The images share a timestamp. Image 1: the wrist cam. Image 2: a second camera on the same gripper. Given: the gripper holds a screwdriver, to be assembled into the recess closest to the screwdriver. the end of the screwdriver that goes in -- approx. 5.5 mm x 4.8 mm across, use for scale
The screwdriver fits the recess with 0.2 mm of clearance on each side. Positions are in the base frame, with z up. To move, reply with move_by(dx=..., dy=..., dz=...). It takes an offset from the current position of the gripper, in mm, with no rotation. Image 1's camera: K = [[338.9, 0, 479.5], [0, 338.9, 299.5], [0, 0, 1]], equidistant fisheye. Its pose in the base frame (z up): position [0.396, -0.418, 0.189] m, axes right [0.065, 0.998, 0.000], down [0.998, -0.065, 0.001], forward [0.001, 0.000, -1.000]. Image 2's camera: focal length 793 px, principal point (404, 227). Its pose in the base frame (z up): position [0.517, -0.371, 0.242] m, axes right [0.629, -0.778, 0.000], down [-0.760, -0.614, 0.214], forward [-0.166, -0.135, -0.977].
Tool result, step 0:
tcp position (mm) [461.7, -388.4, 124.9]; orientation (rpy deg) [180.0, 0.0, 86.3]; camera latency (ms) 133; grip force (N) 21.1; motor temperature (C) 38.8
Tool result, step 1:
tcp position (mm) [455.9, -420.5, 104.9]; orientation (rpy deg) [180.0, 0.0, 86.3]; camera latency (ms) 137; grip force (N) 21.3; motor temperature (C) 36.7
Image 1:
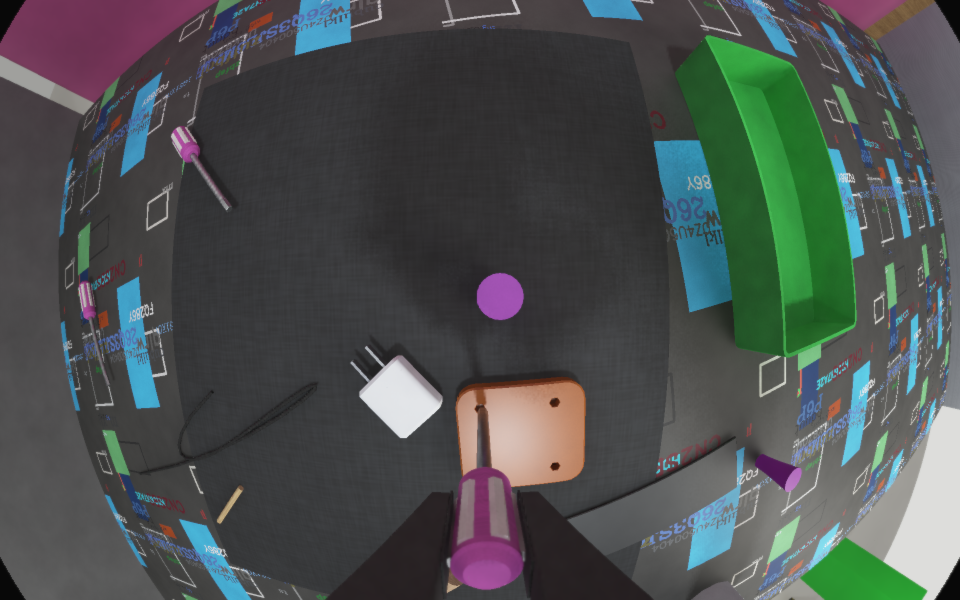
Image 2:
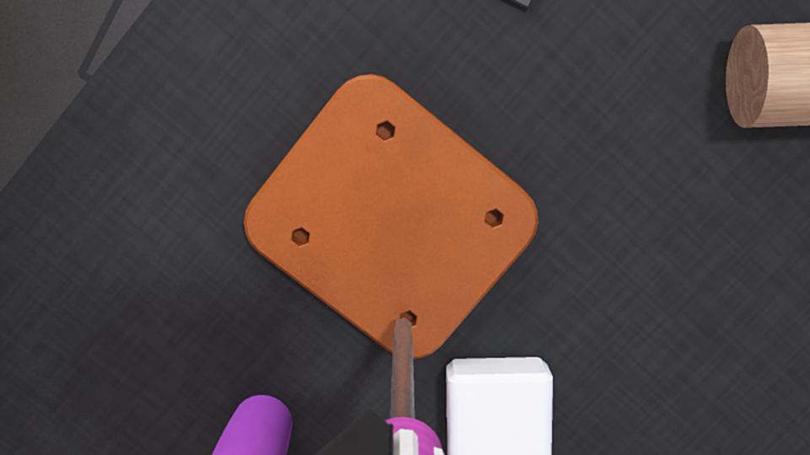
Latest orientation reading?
[180.0, 0.0, 86.3]
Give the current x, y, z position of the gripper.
[455.9, -420.5, 104.9]
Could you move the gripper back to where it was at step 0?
move_by(dx=5.8, dy=32.1, dz=20.0)
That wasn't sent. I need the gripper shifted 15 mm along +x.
move_by(dx=15.0, dy=0.0, dz=0.0)
